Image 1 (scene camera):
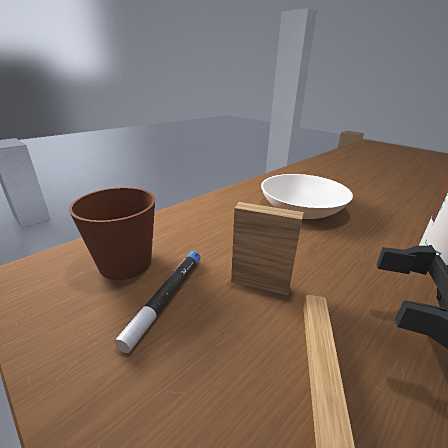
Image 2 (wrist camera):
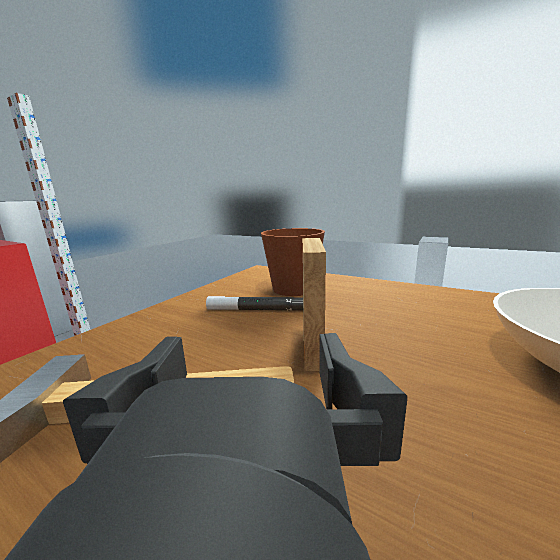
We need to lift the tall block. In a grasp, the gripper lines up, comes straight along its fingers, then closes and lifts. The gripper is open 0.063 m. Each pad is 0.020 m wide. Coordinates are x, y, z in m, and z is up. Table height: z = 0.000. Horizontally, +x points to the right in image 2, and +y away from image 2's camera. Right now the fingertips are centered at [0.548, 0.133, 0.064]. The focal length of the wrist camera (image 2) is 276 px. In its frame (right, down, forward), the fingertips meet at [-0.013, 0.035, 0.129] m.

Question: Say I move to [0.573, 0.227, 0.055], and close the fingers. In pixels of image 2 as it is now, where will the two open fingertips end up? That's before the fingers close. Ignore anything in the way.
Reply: [256, 299] and [334, 297]

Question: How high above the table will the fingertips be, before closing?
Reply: 0.055 m

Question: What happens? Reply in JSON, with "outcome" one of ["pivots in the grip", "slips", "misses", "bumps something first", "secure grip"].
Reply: {"outcome": "secure grip"}
